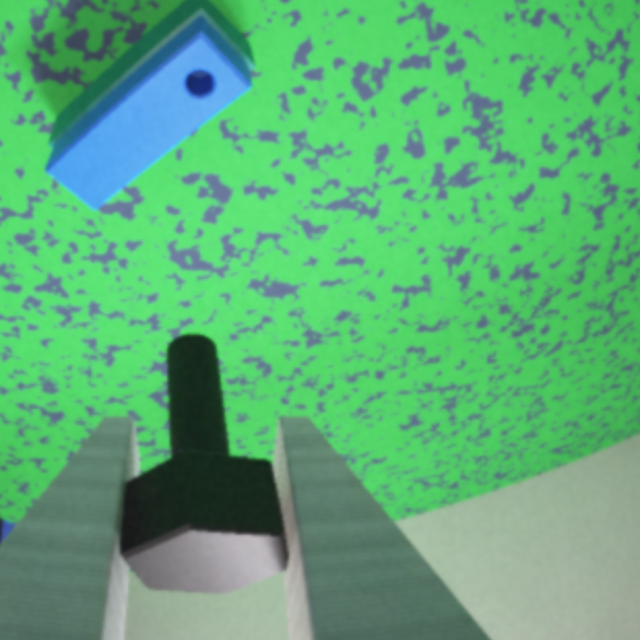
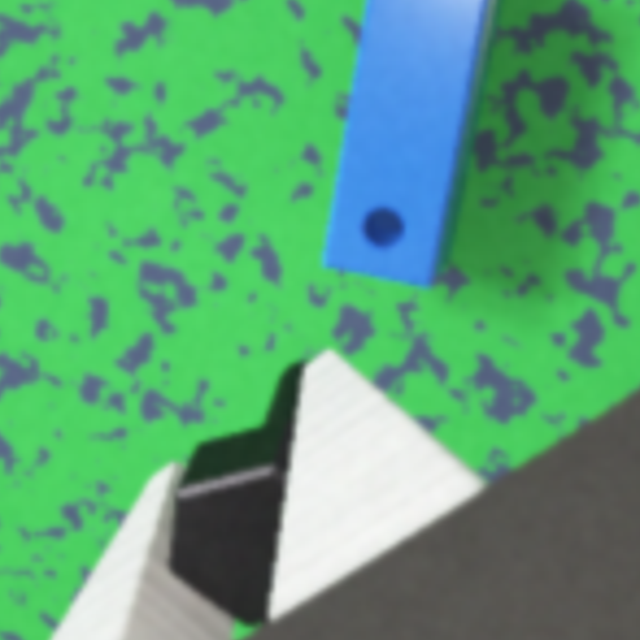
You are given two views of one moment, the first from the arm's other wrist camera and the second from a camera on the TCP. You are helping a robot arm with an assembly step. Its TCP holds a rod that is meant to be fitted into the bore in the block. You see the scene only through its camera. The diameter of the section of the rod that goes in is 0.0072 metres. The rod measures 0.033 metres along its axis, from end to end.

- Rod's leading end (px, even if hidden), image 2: (309, 384)
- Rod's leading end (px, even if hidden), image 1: (191, 347)
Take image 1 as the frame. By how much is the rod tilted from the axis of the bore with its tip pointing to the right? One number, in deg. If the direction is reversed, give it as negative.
-4
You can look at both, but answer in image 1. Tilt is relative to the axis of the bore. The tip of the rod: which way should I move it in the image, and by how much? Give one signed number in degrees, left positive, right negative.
-4°
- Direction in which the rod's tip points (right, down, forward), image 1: [-0.07, -0.60, 0.80]
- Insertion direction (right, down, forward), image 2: [0.22, -0.48, 0.85]
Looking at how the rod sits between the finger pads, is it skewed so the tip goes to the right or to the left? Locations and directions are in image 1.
Left
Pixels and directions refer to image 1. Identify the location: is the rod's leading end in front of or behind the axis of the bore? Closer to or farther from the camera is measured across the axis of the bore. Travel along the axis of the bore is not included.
Behind
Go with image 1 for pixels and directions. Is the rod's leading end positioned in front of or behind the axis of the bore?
Behind
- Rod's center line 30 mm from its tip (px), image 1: (207, 539)
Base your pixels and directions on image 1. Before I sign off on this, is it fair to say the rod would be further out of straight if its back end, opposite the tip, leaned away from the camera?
No
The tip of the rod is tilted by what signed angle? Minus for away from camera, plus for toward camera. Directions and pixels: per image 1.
-5°
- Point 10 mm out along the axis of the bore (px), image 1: (199, 100)
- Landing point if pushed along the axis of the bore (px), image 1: (195, 93)
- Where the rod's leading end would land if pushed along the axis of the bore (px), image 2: (379, 214)
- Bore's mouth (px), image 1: (199, 83)
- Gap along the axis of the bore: 85 mm
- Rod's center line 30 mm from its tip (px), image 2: (264, 533)
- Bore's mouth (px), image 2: (384, 229)
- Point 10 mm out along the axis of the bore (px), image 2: (379, 243)
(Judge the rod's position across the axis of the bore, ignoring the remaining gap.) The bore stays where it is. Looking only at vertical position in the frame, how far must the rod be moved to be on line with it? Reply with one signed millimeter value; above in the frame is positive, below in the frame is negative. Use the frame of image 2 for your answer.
-3 mm
